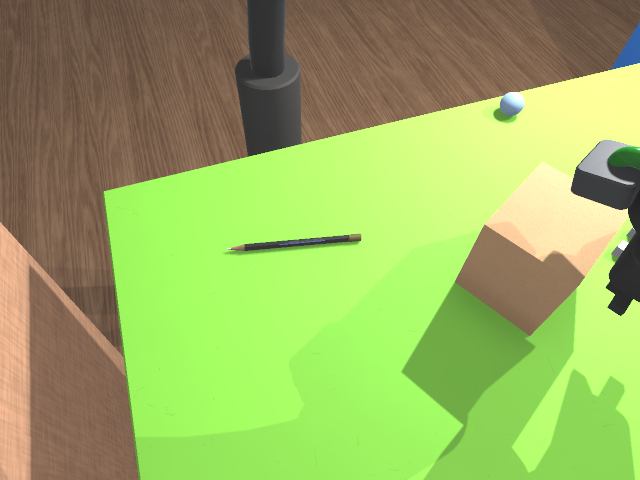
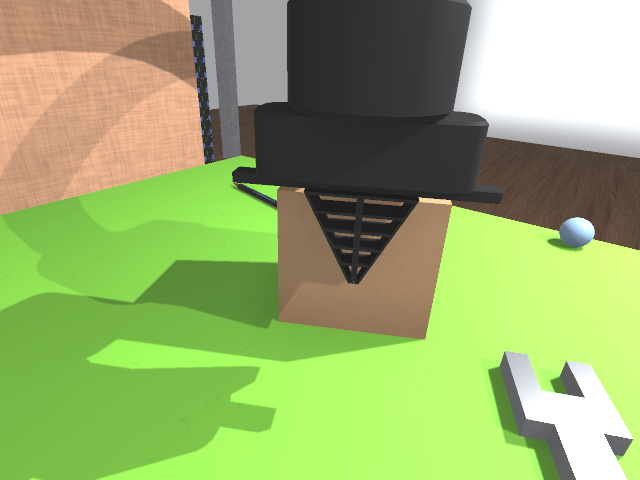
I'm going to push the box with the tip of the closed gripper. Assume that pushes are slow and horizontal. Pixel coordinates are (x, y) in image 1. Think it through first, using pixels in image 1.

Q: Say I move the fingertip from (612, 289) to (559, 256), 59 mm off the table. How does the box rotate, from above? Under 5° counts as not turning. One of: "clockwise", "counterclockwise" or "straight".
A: Center of mass: (536, 249)
The line of the push goes through the center of mass.
That leaves almost no lever to turn it.
Answer: straight
